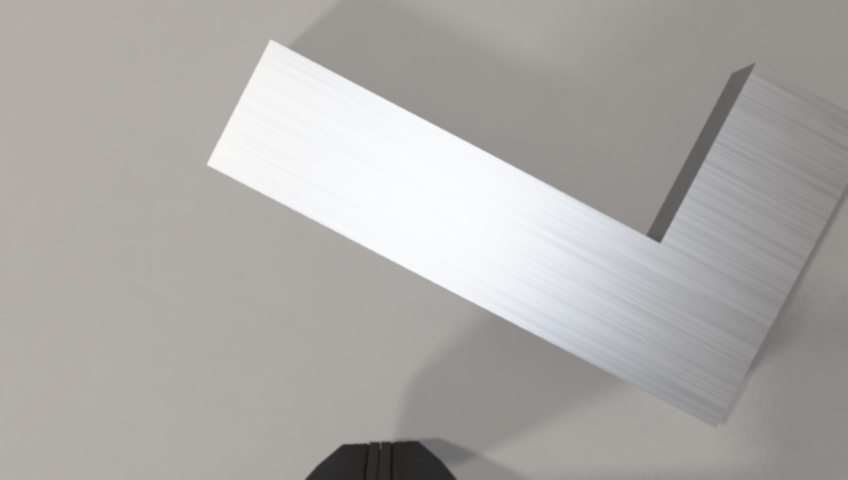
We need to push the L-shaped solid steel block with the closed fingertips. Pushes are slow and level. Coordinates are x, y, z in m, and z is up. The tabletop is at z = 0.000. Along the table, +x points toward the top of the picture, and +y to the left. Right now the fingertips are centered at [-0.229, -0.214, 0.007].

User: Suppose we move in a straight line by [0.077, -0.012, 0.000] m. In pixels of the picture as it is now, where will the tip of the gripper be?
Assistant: [439, 119]

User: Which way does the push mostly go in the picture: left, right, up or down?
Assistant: up

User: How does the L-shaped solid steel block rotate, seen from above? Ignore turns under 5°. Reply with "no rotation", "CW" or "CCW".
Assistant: CW

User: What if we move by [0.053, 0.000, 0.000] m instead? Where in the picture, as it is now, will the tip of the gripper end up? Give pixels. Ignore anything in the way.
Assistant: [381, 230]

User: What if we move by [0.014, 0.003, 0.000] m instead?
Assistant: [366, 411]

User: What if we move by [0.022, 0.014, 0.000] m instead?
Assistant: [316, 373]
